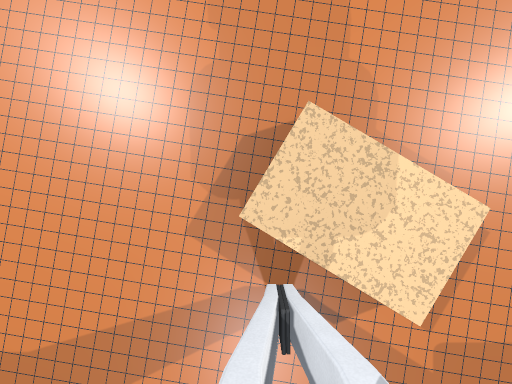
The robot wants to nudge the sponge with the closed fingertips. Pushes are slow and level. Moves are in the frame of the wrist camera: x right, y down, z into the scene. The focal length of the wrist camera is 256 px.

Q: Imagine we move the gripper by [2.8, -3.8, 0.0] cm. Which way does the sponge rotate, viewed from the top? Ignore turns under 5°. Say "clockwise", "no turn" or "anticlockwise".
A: no turn

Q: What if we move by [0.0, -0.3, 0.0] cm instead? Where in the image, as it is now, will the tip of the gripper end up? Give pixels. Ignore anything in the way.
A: [279, 295]
